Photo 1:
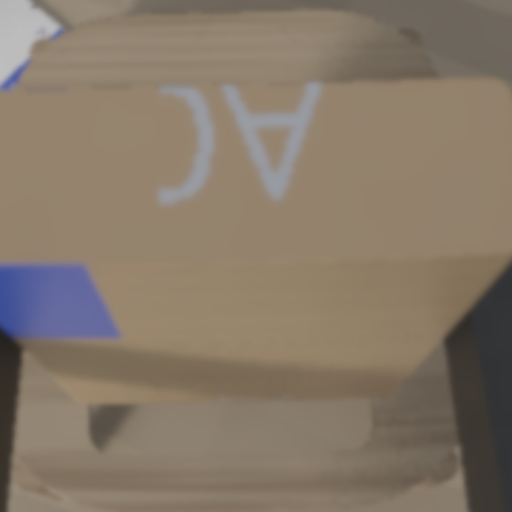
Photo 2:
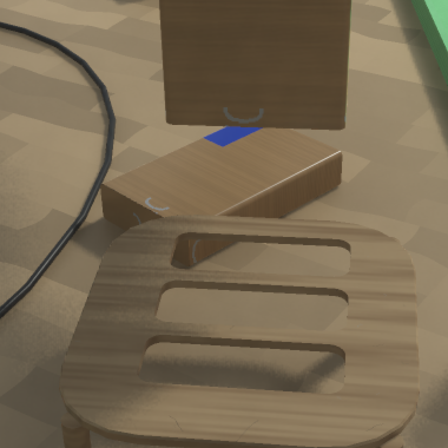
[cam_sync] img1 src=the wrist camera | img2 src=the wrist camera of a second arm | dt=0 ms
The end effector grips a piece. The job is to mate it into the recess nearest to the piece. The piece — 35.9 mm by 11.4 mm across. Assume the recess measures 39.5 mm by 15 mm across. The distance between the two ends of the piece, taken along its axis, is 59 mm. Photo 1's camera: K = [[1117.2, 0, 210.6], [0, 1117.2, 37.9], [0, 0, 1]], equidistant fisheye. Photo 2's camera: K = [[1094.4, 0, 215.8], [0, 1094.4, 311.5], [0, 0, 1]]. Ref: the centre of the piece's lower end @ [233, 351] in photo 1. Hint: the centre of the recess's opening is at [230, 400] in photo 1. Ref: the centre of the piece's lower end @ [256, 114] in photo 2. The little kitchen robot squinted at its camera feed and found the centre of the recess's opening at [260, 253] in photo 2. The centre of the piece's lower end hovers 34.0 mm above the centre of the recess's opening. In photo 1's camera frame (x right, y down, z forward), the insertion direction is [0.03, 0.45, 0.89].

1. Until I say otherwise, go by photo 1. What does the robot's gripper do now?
It's lined up and straight, so guide it straight in.
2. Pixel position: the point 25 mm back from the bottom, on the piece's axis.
[232, 300]
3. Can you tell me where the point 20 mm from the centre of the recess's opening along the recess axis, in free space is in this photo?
[228, 378]
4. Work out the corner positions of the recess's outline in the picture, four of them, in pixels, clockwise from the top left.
[89, 350], [369, 343], [375, 448], [88, 454]
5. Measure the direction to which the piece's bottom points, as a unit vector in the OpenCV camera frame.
[0.02, 0.45, 0.89]
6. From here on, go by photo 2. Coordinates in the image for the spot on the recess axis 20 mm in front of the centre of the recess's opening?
[260, 174]
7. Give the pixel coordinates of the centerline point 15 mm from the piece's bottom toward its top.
[256, 44]
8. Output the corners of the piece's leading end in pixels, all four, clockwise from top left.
[173, 99], [347, 105], [345, 130], [164, 124]
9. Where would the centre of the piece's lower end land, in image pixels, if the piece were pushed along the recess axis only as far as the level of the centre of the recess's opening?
[257, 255]
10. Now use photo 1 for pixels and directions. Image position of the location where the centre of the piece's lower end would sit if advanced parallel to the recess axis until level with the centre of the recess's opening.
[235, 395]
